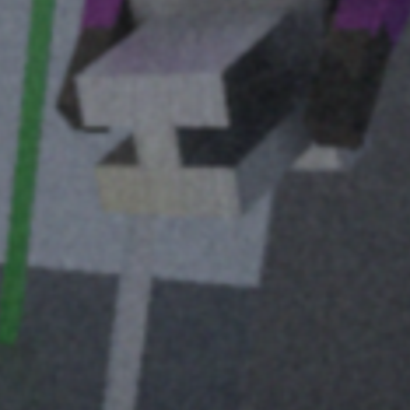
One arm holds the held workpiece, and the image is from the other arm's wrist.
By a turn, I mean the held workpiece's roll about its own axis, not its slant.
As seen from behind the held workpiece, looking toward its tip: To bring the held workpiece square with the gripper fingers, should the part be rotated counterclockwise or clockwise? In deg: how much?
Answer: Counterclockwise, 5 degrees
